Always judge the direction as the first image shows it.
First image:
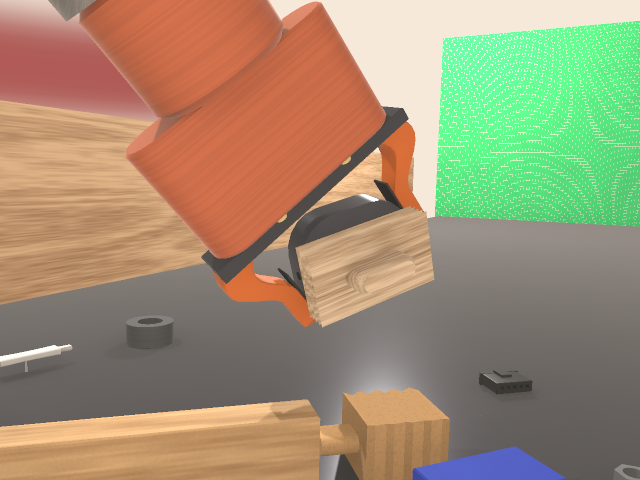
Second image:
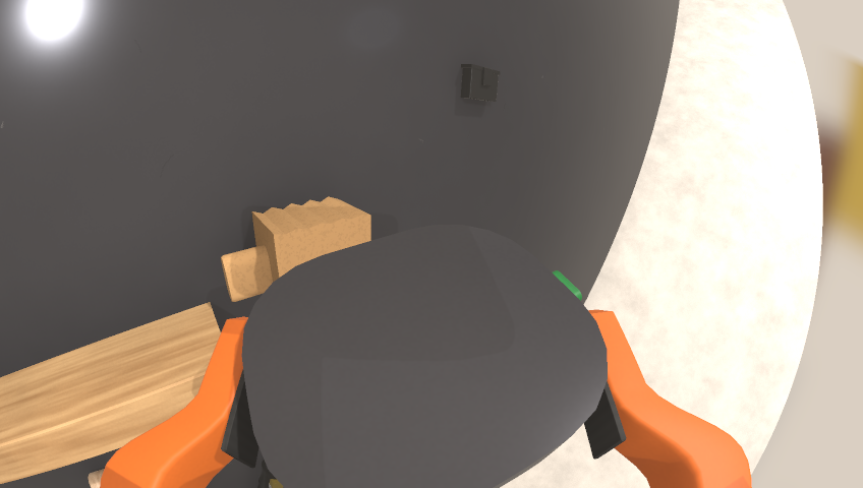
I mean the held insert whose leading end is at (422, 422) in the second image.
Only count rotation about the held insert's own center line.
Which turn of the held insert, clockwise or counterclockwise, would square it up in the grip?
Counterclockwise
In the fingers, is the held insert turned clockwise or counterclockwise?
Clockwise
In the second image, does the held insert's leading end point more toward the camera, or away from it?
Away
